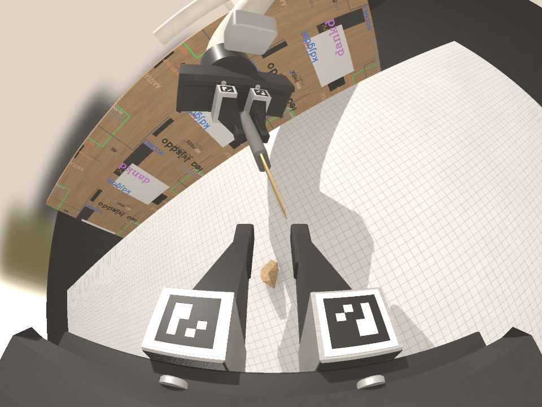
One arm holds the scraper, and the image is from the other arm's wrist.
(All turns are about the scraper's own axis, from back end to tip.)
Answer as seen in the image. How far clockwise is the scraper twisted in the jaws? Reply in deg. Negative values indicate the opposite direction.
-29.0

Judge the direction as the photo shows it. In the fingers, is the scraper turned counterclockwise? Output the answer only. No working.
yes

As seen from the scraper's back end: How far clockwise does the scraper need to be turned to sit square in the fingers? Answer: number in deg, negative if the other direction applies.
-29.0
